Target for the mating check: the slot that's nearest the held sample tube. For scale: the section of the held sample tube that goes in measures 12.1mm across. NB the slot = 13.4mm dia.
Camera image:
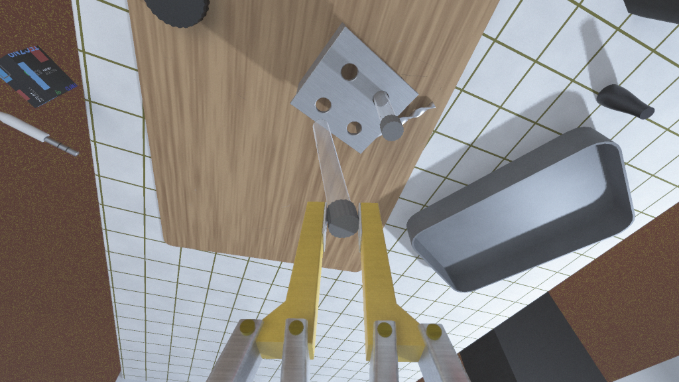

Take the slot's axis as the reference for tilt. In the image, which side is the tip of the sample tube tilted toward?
Left
